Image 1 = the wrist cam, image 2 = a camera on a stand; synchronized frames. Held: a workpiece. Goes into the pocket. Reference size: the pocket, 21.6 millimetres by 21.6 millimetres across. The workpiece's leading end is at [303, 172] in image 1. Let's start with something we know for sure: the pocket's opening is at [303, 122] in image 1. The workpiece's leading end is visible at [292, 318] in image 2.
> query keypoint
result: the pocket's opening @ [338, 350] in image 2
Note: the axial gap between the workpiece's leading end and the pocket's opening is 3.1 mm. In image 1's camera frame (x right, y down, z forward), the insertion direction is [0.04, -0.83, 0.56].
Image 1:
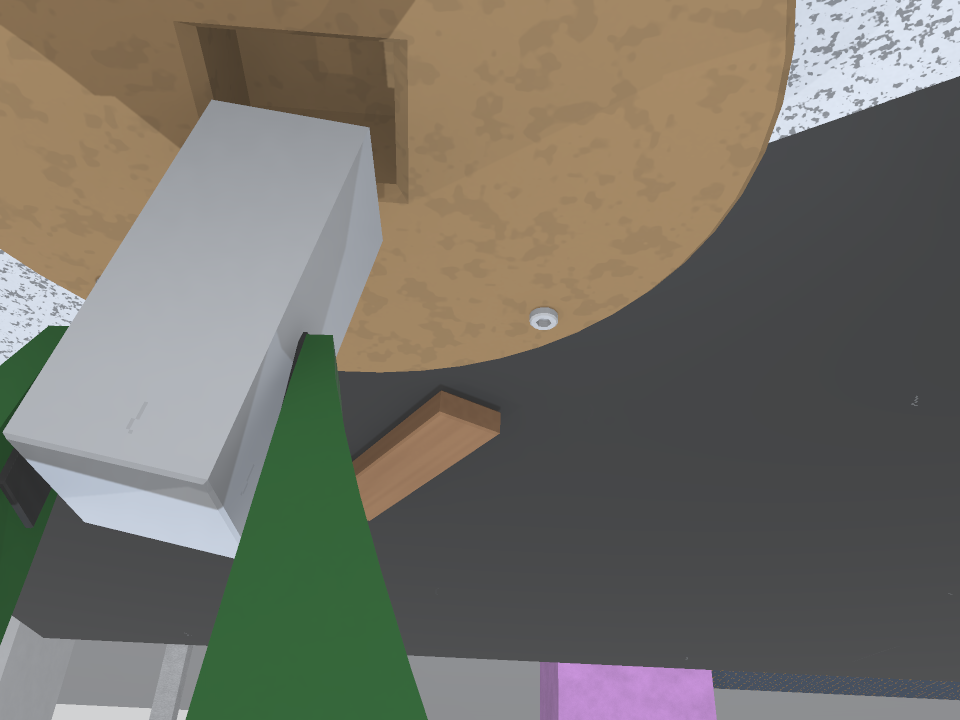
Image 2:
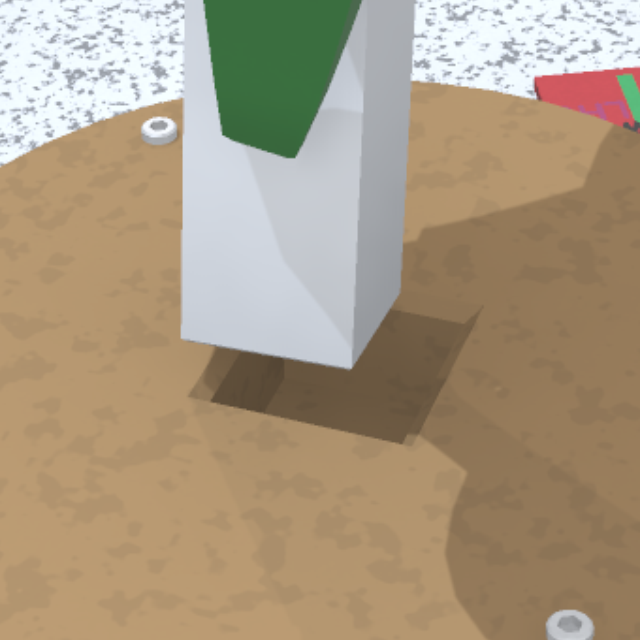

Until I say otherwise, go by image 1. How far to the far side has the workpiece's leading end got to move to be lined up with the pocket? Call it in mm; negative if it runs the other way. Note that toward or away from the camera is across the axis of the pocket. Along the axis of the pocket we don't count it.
-5.0

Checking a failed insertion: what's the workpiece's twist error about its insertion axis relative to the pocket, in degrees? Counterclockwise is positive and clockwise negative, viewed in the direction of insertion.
3°

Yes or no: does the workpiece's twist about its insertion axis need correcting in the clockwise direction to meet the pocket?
Yes

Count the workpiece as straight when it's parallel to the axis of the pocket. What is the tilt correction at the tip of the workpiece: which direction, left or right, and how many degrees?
Left, 11°

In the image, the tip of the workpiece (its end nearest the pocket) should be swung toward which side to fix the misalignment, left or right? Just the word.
left

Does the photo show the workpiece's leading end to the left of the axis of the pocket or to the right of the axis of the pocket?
right

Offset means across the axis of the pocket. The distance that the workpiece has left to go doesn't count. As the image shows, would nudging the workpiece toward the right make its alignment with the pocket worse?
Yes
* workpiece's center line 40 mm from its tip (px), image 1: [161, 456]
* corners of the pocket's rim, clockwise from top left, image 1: [192, 36], [391, 52], [395, 193], [228, 181]
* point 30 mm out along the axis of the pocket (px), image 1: [256, 325]
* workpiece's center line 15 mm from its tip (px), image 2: [296, 191]
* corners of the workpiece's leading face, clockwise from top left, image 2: [238, 268], [400, 295], [351, 372], [181, 341]
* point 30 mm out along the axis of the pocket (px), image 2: [332, 118]
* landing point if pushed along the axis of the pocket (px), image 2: [293, 340]
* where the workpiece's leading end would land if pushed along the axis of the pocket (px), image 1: [307, 154]

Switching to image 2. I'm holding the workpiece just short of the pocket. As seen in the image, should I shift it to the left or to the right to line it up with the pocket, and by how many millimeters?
To the right, 4.8 mm
